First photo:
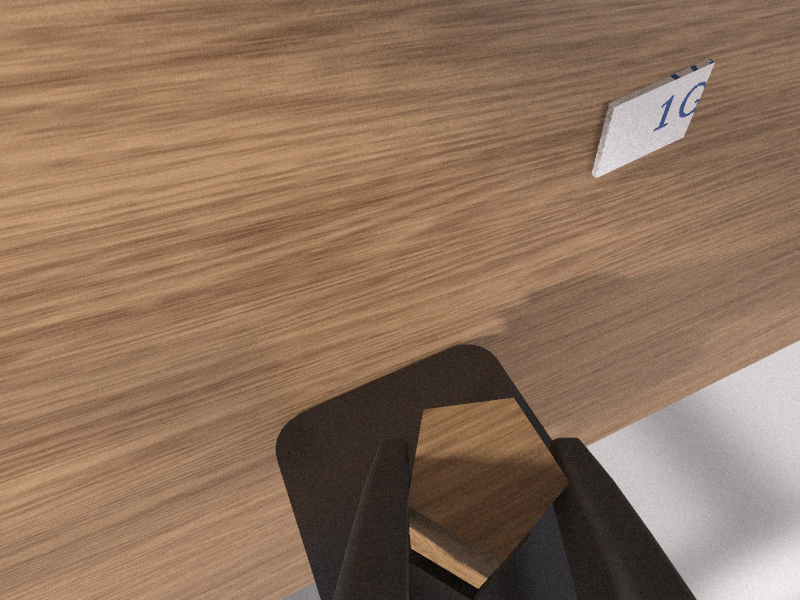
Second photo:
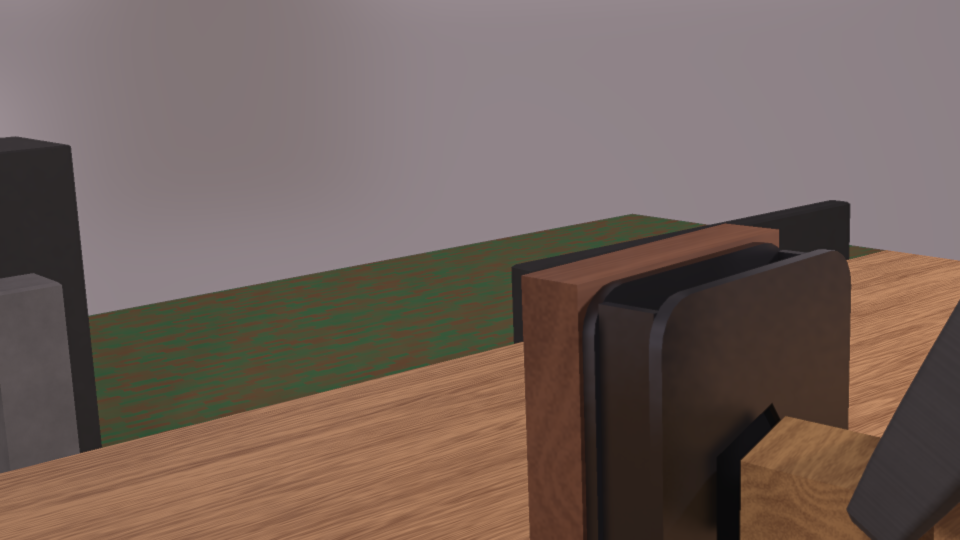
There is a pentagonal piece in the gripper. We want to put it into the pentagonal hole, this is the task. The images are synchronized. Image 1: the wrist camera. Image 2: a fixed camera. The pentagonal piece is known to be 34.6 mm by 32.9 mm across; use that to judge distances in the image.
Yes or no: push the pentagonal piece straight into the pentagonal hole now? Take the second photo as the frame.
Yes. It's lined up and straight, so push it straight in.
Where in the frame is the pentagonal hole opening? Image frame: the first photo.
(459, 517)
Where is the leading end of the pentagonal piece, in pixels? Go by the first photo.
(465, 519)
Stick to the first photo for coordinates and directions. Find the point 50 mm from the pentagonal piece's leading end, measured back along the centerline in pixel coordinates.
(482, 469)
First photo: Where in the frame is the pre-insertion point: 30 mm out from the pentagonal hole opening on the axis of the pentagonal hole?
(466, 492)
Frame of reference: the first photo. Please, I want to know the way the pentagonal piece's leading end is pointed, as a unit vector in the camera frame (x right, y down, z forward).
[0.03, 0.59, 0.81]
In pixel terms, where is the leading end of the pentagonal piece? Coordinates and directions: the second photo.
(772, 484)
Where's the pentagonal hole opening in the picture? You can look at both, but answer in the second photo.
(756, 486)
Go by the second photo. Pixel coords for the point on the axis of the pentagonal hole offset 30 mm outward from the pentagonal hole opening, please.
(859, 514)
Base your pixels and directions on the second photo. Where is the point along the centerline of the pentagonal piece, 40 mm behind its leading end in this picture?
(916, 523)
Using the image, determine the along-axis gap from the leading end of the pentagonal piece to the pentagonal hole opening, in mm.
5.3 mm
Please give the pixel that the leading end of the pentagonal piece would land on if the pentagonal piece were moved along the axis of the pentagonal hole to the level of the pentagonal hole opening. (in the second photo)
(755, 480)
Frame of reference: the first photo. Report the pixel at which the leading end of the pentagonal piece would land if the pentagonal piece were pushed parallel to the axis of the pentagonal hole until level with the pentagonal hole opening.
(464, 523)
